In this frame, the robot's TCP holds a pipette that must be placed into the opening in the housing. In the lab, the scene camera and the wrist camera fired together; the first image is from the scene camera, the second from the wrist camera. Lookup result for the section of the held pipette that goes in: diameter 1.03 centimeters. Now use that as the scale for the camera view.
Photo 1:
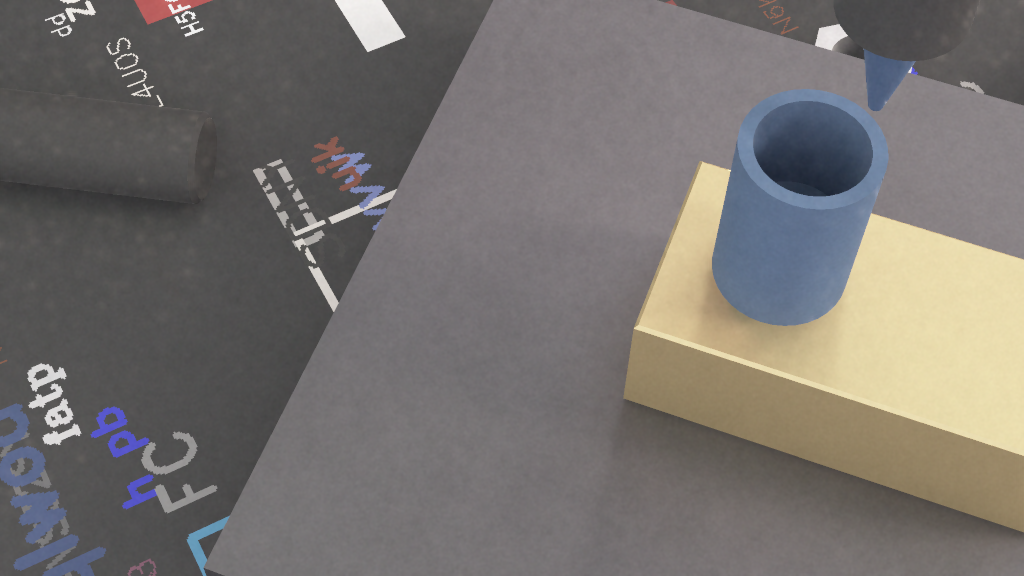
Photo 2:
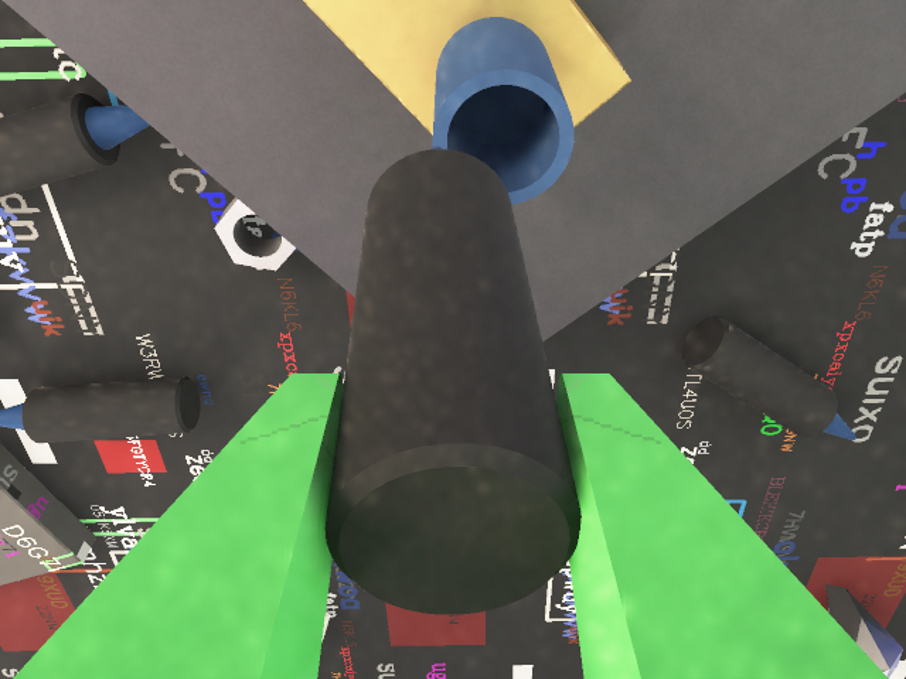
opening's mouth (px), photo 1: (812, 147)
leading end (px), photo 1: (875, 105)
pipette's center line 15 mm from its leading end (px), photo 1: (895, 34)
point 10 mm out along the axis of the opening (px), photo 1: (825, 102)
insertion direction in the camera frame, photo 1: [-0.01, 0.53, 0.85]
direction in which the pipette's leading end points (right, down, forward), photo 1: [0.02, 0.52, 0.85]
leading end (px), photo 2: (436, 153)
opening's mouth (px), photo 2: (503, 141)
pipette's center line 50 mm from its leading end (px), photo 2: (446, 374)
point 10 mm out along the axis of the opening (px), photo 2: (507, 169)
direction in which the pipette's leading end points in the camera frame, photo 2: [-0.03, -0.58, 0.81]
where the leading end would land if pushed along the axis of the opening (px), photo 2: (436, 143)
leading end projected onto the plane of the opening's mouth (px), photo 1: (870, 121)

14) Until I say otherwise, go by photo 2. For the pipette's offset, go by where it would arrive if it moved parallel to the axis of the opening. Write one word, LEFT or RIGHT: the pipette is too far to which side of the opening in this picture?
LEFT

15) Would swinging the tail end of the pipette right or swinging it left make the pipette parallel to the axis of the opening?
left

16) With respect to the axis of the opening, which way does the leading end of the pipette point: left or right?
left

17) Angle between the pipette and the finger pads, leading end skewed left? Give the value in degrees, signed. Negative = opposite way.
2

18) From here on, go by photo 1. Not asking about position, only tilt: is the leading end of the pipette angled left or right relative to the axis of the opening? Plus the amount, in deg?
right, 1°
